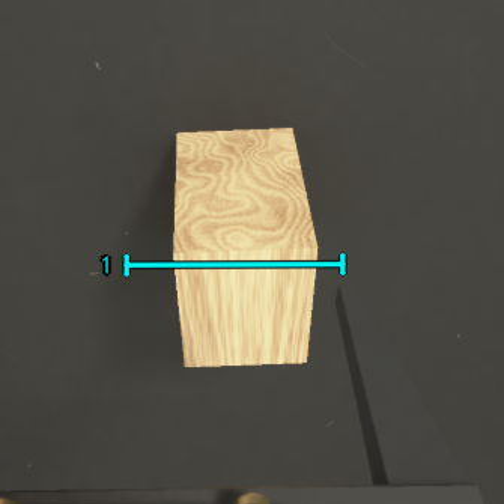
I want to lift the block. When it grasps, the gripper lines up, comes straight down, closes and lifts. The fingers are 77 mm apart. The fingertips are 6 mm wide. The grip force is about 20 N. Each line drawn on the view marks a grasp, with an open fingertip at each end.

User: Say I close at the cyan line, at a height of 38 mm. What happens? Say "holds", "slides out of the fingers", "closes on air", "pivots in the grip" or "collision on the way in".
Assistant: holds
